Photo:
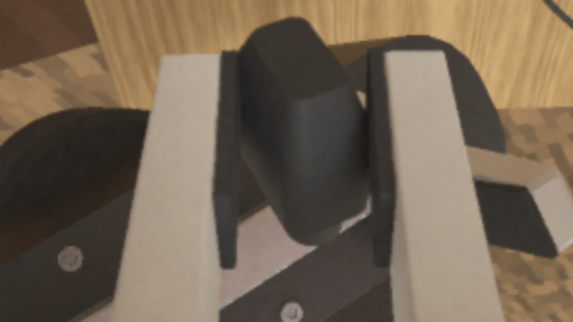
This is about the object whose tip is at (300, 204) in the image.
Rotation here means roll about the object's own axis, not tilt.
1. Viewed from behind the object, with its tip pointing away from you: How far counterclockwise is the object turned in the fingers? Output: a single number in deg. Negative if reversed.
26
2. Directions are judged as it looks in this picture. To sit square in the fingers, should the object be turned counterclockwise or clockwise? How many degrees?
26° clockwise
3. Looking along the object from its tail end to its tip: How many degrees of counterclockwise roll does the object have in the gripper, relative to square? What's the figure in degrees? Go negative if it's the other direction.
26
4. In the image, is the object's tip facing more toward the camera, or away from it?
away
